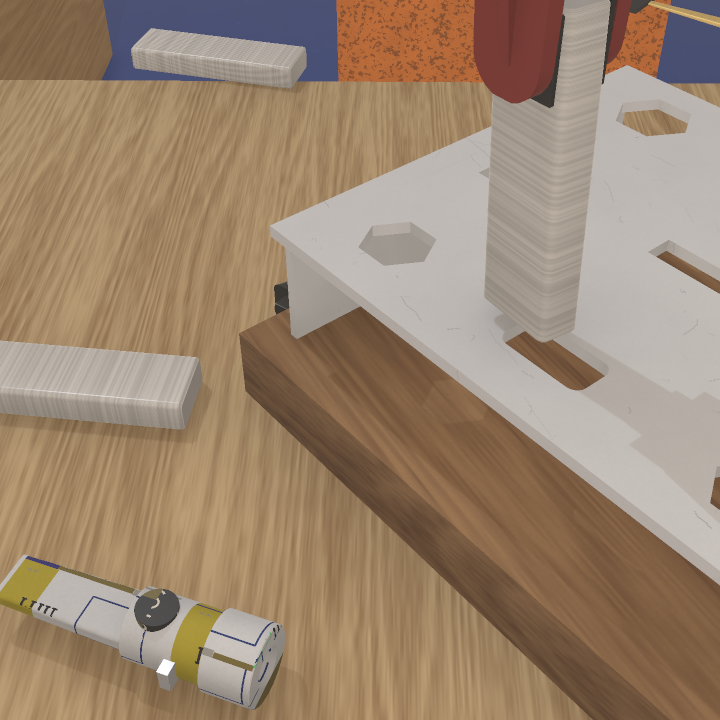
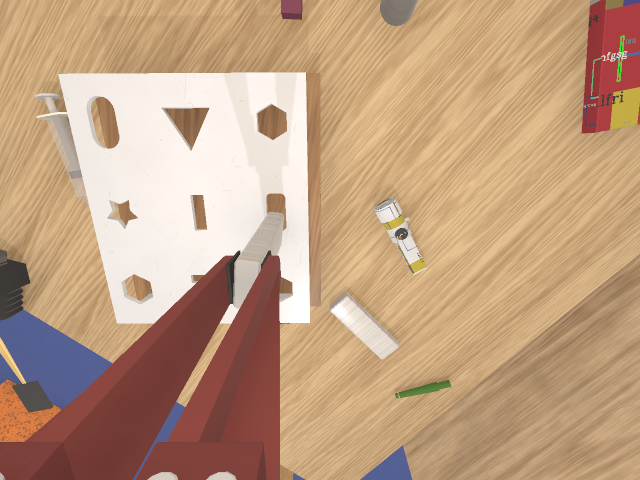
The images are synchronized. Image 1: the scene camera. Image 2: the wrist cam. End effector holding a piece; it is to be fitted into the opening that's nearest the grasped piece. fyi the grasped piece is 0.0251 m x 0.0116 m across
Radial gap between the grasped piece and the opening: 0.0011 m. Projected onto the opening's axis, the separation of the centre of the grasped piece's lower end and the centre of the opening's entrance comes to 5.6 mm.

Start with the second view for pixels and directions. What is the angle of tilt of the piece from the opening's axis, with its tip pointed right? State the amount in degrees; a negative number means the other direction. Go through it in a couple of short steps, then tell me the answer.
Tip at [274, 228]
50 mm back along its center line: [260, 257]
If it were straight, that would be at [261, 252]
The difference has a component of 0.8 px left
At about 1.81 px/mm, that's 0.8 / 1.81 = 0.4 mm
Its rear end leans asin(0.4 / 50) = 0° that way
Final answer: 0

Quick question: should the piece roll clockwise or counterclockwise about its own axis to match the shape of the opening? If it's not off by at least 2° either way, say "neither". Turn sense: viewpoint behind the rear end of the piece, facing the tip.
counterclockwise

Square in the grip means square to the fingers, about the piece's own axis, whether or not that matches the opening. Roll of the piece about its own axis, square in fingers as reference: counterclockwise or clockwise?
clockwise

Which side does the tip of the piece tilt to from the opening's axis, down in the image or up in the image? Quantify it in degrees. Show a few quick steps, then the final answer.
Tip at [274, 228]
50 mm back along its center line: [260, 257]
If it were straight, that would be at [261, 252]
The difference has a component of 5.1 px down in the image
At about 1.71 px/mm, that's 5.1 / 1.71 = 3.0 mm
Its rear end leans asin(3.0 / 50) = 3° that way, so its tip points up in the image
Final answer: up, 3°

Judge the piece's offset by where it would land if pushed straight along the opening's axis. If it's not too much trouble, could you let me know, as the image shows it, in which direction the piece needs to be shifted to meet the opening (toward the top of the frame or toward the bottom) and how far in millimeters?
Toward the top of the frame, 10.7 mm

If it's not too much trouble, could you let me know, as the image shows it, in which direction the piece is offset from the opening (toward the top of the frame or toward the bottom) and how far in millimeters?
Toward the bottom of the frame, 10.7 mm
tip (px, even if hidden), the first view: [528, 313]
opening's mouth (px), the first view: [554, 353]
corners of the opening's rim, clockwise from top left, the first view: [496, 337], [534, 315], [614, 369], [576, 394]
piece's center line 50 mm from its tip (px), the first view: [541, 134]
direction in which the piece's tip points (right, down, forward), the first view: [0.04, 0.78, 0.63]
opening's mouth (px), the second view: [276, 212]
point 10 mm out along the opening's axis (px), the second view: [274, 215]
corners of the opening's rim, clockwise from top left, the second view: [265, 193], [285, 193], [286, 230], [267, 230]
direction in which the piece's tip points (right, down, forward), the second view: [0.01, -0.35, 0.94]
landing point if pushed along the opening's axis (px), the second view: [276, 227]
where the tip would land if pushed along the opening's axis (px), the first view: [526, 330]
